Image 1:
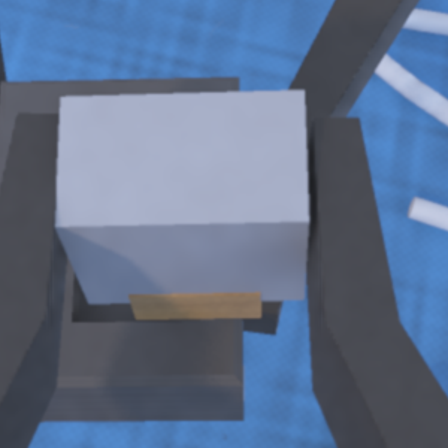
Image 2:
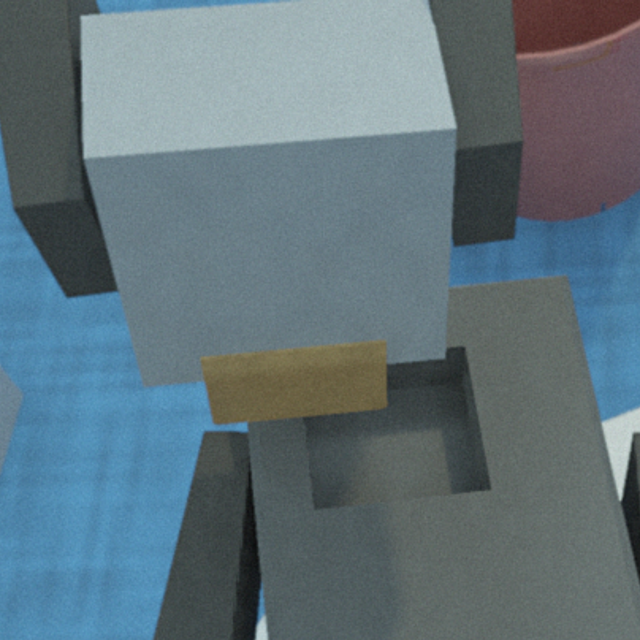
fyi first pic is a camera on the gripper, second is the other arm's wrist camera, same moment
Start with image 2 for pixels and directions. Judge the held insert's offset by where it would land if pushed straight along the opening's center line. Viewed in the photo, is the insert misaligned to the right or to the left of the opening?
Left
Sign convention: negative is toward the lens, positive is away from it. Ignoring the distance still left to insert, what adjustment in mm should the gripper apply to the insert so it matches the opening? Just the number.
-3
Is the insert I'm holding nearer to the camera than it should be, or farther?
It's farther than it should be.
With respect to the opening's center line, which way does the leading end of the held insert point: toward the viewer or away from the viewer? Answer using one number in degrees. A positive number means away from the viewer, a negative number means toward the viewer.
-3.0
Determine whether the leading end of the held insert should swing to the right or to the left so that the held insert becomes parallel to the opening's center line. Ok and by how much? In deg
0.7° right
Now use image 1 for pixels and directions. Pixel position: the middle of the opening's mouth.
[137, 262]
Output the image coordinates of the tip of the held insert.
[198, 261]
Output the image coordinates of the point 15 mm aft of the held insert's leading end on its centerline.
[190, 213]
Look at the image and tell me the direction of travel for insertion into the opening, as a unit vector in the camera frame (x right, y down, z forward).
[0.05, 0.41, 0.91]
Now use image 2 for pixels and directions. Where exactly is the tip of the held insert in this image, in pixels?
[293, 353]
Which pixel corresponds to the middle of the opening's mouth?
[392, 425]
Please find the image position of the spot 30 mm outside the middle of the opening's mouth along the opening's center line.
[386, 187]
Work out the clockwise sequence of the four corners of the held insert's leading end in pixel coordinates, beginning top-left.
[208, 299], [363, 285], [382, 408], [217, 425]
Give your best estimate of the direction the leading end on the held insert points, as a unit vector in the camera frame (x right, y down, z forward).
[-0.03, 0.50, 0.87]
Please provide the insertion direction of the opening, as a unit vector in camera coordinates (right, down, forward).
[-0.02, 0.45, 0.89]
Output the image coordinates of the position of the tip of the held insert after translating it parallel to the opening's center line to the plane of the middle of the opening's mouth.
[299, 404]
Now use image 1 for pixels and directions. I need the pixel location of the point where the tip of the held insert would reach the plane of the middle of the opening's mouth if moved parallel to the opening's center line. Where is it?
[201, 286]
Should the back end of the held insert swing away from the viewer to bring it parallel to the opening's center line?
yes
